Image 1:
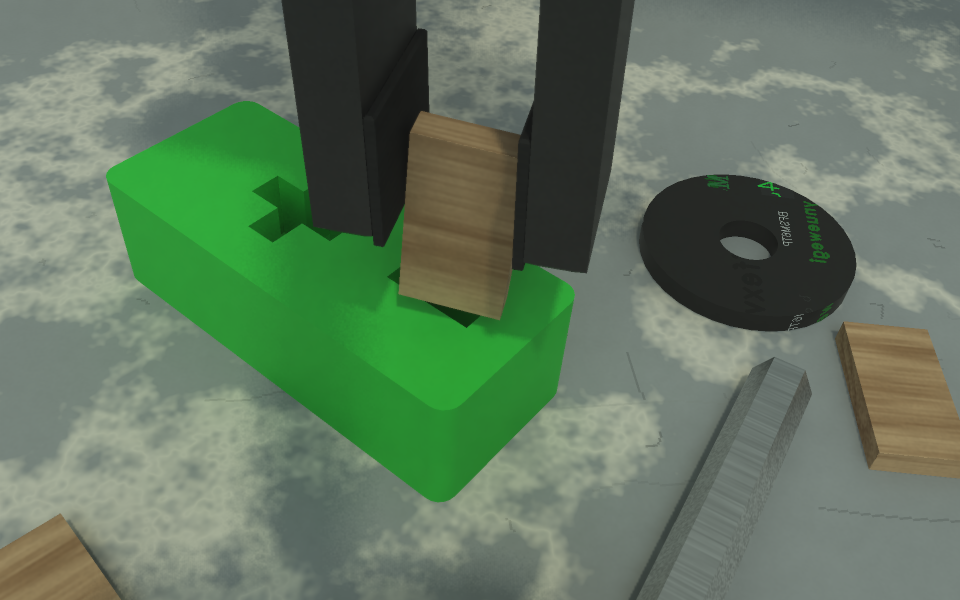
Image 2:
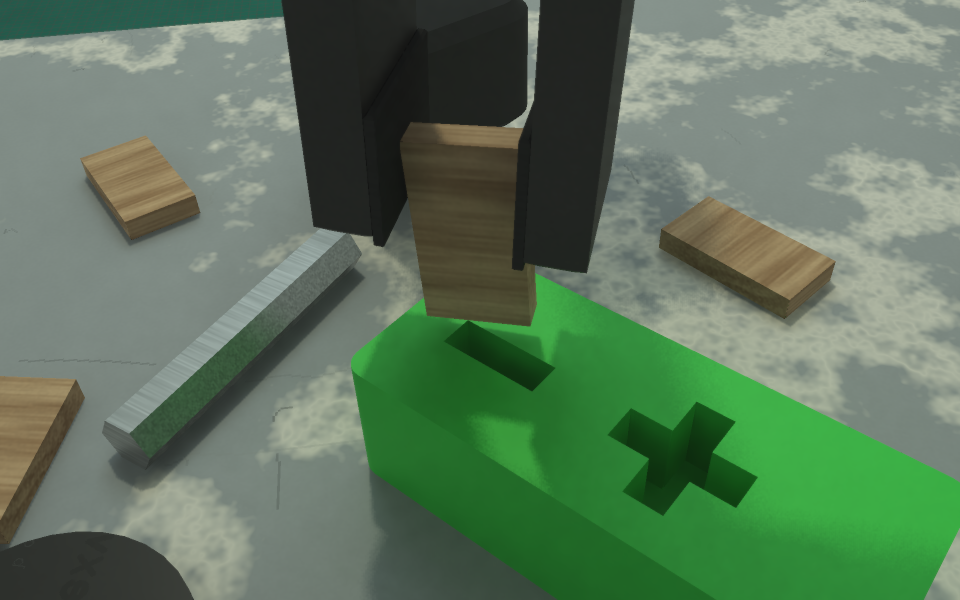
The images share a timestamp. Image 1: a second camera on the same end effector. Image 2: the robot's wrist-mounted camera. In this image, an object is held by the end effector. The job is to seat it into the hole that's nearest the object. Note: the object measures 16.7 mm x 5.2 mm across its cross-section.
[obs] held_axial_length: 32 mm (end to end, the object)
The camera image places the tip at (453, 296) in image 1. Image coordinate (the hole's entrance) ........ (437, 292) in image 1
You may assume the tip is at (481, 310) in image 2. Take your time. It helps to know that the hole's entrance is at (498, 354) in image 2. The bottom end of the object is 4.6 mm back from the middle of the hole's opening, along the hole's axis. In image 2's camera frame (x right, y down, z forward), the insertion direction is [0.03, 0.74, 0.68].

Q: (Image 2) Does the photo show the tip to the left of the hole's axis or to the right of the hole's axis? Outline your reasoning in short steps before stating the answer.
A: Tip at (481, 310), hole at (498, 354)
Gap along the axis ≈ 4.6 mm
Pushed straight in, it lands at (482, 331)
Its miss has a component of 15.3 px to the left
Scale that way ≈ 6.29 px/mm
Offset = 15.3 / 6.29 = 2.4 mm
Final answer: Left

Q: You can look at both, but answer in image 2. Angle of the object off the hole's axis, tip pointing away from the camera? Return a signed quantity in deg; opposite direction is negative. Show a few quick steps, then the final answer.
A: Tip at (481, 310)
30 mm back along its center line: (464, 146)
If it were straight, that would be at (475, 149)
The difference has a component of 3.5 px further from the camera
At about 4.08 px/mm, that's 3.5 / 4.08 = 0.9 mm
Its rear end leans asin(0.9 / 30) = 2° that way, so its tip points nearer to the camera
Final answer: -2

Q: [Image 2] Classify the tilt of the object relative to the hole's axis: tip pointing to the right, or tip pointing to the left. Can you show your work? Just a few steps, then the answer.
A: Tip at (481, 310)
30 mm back along its center line: (464, 146)
If it were straight, that would be at (475, 149)
The difference has a component of 11.4 px to the left
At about 7.34 px/mm, that's 11.4 / 7.34 = 1.6 mm
Its rear end leans asin(1.6 / 30) = 3° that way, so its tip points to the right
Final answer: Right

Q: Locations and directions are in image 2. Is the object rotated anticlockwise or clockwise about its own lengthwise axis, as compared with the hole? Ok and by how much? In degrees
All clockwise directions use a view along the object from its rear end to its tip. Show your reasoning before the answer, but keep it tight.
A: Across its tip, its midline runs from (431, 305) to (533, 315)
Matched to the hole, that would run from (442, 291) to (524, 330)
So it's rolled about 25° anticlockwise
Final answer: Anticlockwise, 25 degrees

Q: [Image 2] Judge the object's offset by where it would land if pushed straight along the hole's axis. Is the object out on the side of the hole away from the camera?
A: Yes
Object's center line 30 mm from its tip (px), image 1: (473, 146)
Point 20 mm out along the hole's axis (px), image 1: (441, 199)
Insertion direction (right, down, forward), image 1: [-0.06, 0.70, 0.71]
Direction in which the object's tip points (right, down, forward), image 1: [-0.11, 0.68, 0.73]
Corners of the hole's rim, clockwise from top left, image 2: (443, 341), (467, 320), (555, 367), (532, 391)
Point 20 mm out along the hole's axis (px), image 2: (496, 256)
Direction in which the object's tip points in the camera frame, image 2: [0.08, 0.75, 0.65]
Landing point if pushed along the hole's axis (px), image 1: (452, 315)

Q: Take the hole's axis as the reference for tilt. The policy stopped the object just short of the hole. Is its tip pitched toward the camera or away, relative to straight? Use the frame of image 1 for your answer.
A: Its tip is pitched away from the camera.
